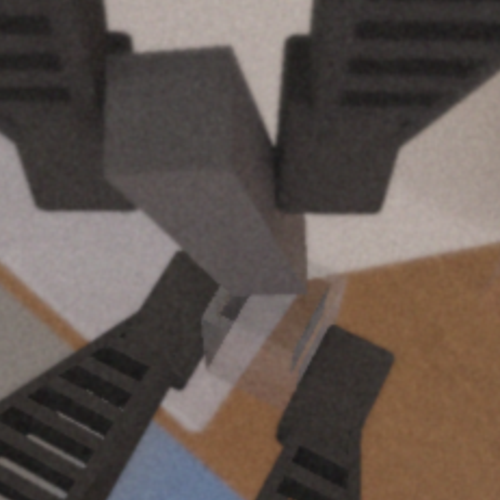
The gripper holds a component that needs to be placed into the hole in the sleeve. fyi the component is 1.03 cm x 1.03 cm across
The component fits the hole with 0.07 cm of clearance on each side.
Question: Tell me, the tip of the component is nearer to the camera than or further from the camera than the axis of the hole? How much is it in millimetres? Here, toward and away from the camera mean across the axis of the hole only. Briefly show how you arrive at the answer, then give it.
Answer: Leading end at [269, 257], hole at [275, 297]
Gap along the axis ≈ 8.4 mm
Pushed straight in, it lands at [267, 282]
Its miss has a component of 13.7 px further from the camera
Scale that way ≈ 6.4 px/mm
Offset = 13.7 / 6.4 = 2.1 mm
Answer: 2.1 mm further
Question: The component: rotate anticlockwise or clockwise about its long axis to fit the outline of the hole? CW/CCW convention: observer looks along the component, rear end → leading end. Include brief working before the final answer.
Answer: Across its leading end, its midline runs from [232, 259] to [307, 256]
Matched to the hole, that would run from [236, 242] to [303, 273]
So it's rolled about 27° anticlockwise
Answer: Clockwise
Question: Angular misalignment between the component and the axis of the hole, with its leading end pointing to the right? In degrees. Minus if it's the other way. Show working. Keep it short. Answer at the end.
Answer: Leading end at [269, 257]
50 mm back along its center line: [187, 138]
If it were straight, that would be at [287, 17]
The difference has a component of 86.8 px to the left
At about 11.34 px/mm, that's 86.8 / 11.34 = 7.7 mm
Its rear end leans asin(7.7 / 50) = 9° that way, so its leading end points to the right
Answer: 9
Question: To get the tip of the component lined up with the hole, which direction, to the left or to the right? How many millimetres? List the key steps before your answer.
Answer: Leading end at [269, 257], hole at [275, 297]
Gap along the axis ≈ 8.4 mm
Pushed straight in, it lands at [267, 282]
Its miss has a component of 8.9 px to the left
Scale that way ≈ 6.98 px/mm
Offset = 8.9 / 6.98 = 1.3 mm
Answer: 1.3 mm right
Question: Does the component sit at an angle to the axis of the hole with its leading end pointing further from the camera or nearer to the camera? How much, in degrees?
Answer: 14° further
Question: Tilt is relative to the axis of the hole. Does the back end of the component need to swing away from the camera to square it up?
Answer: Yes
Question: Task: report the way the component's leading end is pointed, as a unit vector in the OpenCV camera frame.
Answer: [0.17, 0.22, 0.96]
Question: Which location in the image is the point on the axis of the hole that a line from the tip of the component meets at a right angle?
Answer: [277, 272]
